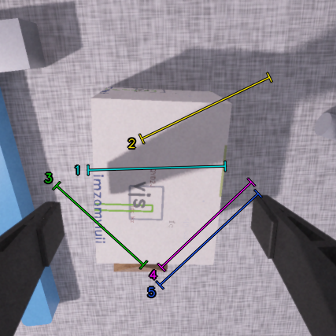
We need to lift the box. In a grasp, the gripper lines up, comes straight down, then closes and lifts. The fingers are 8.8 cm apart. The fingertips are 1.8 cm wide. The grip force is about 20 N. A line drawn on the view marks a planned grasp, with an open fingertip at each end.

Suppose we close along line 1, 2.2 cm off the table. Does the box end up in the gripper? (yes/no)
yes
